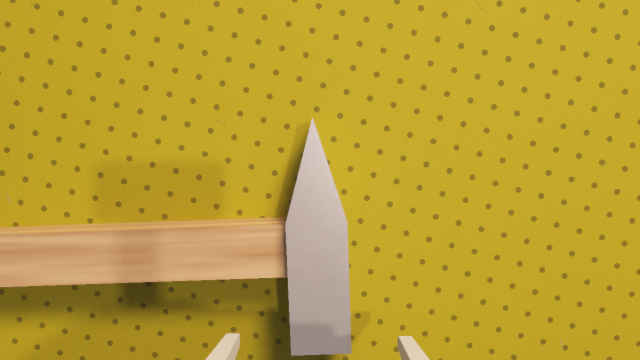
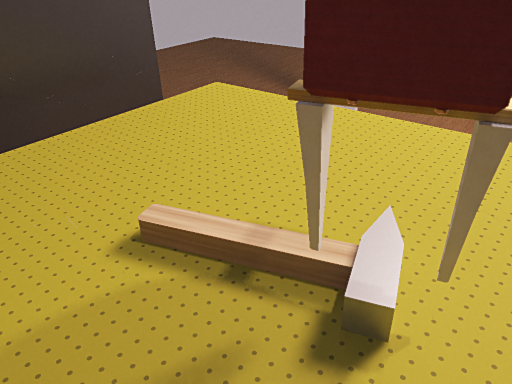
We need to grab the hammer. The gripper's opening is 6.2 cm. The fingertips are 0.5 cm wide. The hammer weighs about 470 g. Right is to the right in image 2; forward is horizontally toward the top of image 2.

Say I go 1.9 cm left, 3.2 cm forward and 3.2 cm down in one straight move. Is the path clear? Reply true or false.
false
